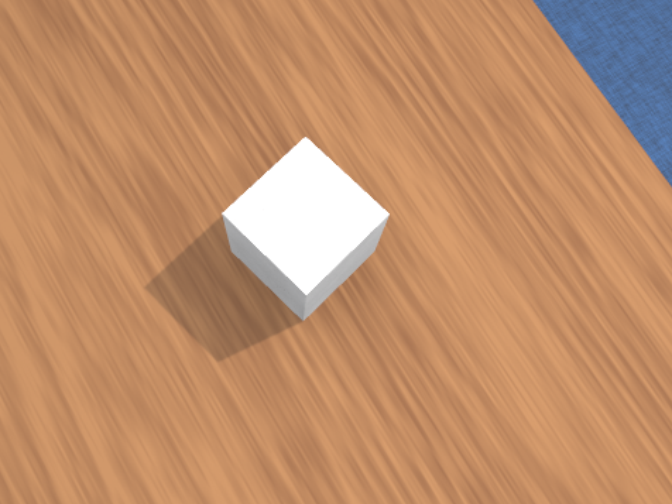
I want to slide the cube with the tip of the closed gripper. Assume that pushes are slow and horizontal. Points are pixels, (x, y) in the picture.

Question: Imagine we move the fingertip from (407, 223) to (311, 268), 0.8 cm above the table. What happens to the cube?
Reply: It slides, and turns clockwise by about 45° (seen from above).
